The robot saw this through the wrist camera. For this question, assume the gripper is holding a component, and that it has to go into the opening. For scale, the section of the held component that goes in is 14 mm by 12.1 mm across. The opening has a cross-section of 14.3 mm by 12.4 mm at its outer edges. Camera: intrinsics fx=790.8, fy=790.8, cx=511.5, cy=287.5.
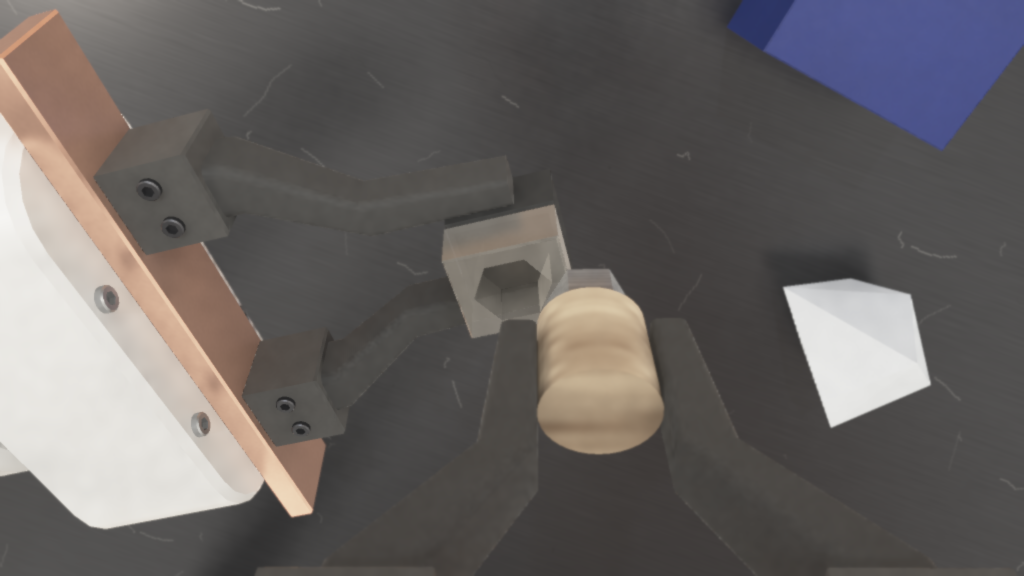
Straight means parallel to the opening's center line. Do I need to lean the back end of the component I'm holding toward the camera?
No.
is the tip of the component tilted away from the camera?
yes
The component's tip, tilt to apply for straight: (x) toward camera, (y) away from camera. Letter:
x
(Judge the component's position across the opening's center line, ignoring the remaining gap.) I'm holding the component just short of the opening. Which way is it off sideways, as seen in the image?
Right.
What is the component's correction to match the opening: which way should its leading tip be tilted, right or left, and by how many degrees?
Left, 2 degrees
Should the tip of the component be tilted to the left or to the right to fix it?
The tip should be tilted to the left.
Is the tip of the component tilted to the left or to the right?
The tip is tilted to the right.
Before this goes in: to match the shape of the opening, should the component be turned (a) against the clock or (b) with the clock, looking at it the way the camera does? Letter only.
a
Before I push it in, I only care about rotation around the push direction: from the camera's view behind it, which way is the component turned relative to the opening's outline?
Clockwise
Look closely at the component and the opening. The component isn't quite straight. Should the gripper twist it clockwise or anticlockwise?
anticlockwise
